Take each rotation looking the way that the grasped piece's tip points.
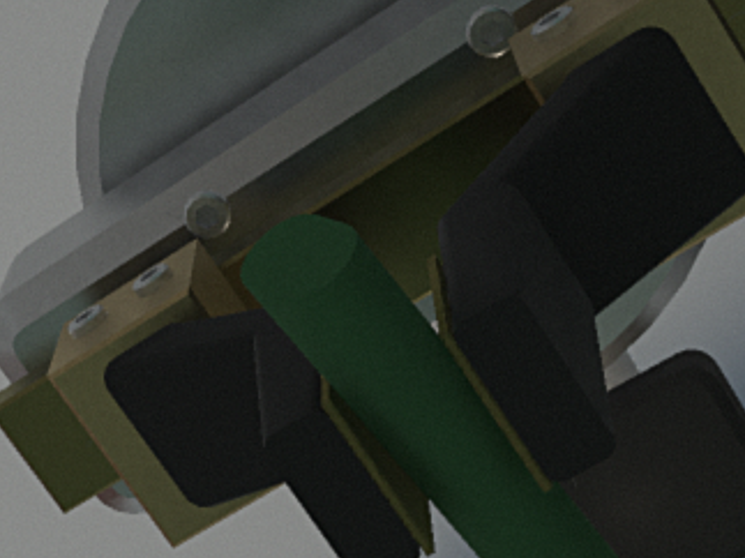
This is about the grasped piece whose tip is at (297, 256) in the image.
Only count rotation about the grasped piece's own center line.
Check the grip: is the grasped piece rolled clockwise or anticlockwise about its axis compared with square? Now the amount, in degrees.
clockwise, 29°
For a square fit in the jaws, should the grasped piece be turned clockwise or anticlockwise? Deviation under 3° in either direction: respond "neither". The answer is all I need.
anticlockwise
